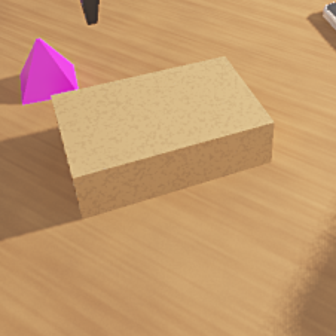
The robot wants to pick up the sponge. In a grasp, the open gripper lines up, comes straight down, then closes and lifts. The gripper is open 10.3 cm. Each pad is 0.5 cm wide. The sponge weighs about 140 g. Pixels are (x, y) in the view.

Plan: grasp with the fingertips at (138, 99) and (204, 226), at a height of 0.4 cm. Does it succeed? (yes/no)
yes
